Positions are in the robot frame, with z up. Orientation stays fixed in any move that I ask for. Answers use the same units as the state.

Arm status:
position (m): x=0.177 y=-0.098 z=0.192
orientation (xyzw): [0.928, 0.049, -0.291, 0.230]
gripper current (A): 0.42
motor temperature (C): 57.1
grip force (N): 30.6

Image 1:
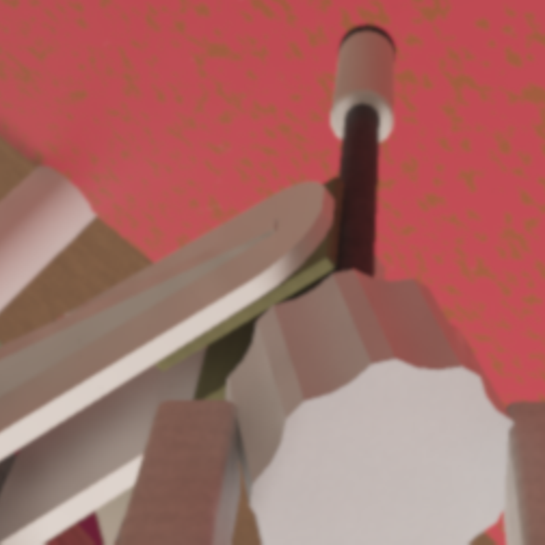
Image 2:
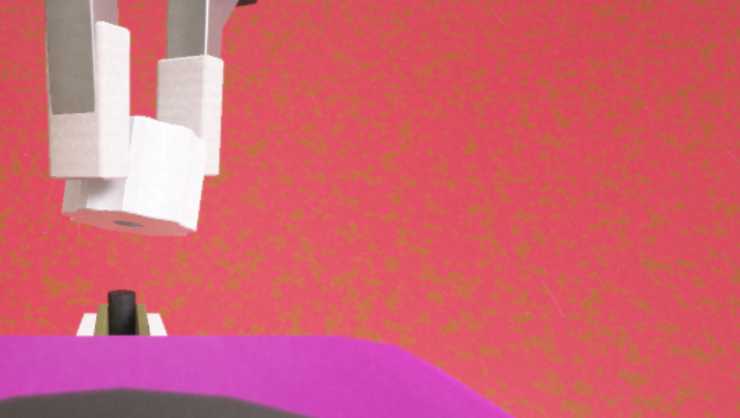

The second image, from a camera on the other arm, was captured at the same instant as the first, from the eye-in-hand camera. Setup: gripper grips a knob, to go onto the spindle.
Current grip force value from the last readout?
30.6 N
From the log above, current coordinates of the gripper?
x=0.177 y=-0.098 z=0.192
